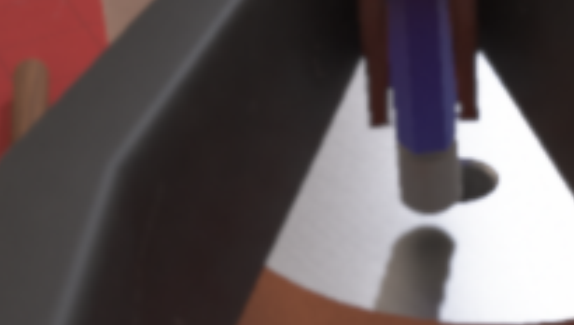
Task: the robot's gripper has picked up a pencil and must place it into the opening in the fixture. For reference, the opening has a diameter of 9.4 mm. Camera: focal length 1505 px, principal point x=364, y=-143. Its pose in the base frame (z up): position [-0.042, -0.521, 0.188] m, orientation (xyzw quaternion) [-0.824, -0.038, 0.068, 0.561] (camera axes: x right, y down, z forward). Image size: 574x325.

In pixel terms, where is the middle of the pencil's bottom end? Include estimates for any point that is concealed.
x=430, y=202

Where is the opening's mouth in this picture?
x=458, y=179

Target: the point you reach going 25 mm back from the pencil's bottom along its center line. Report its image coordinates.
x=419, y=19

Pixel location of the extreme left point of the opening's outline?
x=421, y=181

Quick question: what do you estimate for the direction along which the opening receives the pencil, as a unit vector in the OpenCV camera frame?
[0.07, 0.93, 0.36]

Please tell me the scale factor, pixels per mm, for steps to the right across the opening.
7.9

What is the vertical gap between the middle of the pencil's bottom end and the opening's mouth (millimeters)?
2.4 mm

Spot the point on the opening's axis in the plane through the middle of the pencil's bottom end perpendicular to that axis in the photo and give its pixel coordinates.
x=457, y=164

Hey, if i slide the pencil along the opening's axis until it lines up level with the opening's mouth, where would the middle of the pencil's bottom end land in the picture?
x=431, y=218

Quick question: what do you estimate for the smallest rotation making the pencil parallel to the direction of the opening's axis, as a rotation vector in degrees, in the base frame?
[0, 0, 0]

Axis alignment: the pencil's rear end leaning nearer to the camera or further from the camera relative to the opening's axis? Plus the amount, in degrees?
0°

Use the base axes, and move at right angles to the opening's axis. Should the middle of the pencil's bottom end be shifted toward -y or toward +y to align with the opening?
+y

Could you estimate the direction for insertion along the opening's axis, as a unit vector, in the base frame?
[0.00, 0.00, -1.00]

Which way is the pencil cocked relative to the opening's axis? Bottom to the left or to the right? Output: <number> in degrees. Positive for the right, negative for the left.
0

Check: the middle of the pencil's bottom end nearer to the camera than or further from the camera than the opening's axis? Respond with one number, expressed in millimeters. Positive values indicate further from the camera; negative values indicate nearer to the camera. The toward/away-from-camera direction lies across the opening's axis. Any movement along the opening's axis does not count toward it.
-8.1

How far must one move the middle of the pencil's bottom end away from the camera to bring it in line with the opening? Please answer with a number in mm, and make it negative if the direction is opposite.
8.1
